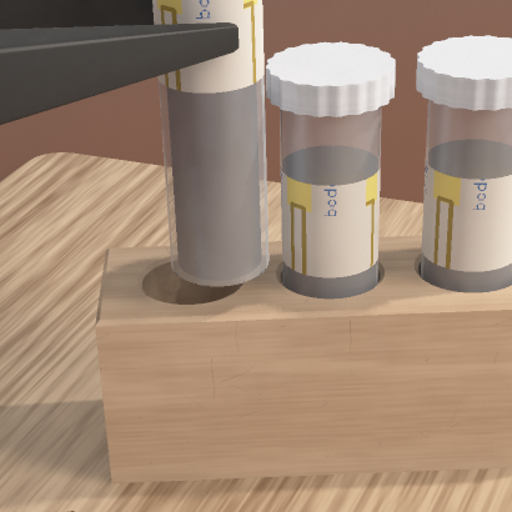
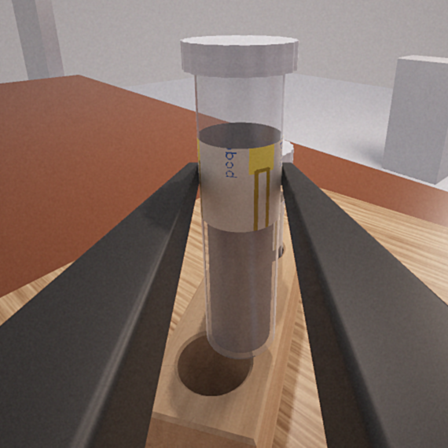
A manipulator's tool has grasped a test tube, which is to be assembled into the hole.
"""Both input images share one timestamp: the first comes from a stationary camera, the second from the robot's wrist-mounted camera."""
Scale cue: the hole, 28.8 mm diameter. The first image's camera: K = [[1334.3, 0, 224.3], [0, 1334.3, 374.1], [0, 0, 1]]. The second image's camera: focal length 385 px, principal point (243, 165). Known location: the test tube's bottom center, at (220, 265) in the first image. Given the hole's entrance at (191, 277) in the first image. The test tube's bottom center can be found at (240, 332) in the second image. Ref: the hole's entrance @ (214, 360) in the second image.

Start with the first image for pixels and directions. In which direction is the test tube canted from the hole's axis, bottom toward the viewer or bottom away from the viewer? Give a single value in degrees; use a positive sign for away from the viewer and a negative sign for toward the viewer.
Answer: 0

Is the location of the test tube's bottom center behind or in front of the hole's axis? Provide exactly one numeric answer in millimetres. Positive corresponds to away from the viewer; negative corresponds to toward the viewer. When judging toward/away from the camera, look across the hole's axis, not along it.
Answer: -8.9

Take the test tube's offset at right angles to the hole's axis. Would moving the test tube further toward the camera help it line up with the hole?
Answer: No
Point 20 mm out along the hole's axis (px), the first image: (187, 214)
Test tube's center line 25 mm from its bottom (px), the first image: (216, 182)
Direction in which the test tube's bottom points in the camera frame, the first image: [0.04, 0.84, 0.54]
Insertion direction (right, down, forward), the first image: [0.04, 0.84, 0.54]
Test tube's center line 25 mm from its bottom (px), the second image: (240, 281)
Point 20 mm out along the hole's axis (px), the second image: (212, 321)
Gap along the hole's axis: 8.3 mm
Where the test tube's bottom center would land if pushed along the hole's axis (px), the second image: (240, 347)
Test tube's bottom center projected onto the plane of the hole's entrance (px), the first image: (221, 291)

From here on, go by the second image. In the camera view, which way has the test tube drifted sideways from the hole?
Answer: To the right

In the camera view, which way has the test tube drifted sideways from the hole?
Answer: To the right

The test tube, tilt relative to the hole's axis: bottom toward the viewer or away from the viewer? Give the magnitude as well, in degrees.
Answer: 0°
